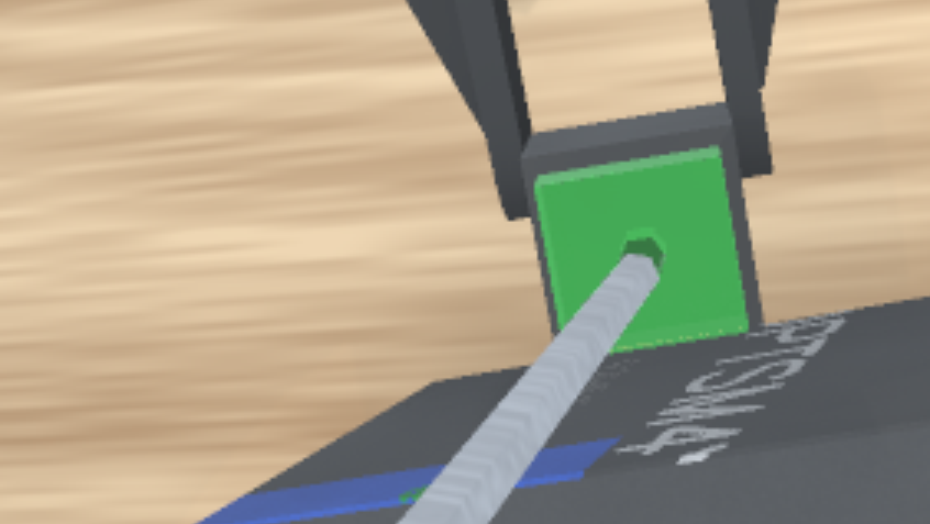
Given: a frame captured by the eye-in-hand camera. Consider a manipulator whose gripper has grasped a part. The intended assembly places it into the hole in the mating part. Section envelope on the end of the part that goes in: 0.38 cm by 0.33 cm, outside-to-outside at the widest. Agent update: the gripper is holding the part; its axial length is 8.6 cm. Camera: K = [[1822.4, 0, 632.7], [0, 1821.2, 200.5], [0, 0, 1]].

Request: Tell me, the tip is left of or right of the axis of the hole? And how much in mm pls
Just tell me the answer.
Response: 0 mm
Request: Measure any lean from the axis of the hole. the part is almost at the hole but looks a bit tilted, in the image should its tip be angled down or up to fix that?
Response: its tip should be angled up.
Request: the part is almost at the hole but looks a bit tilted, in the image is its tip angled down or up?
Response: its tip is angled down.
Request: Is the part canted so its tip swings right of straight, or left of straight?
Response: Right
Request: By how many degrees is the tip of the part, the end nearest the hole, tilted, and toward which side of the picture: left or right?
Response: 8° to the right
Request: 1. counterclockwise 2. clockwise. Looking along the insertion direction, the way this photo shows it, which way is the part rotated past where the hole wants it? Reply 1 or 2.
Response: 2
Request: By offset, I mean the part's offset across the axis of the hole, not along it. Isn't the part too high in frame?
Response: Yes
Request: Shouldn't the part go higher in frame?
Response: No
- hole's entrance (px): (642, 259)
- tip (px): (636, 274)
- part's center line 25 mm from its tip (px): (580, 347)
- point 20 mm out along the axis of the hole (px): (639, 317)
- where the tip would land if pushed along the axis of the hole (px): (638, 244)
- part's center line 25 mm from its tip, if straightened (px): (631, 360)
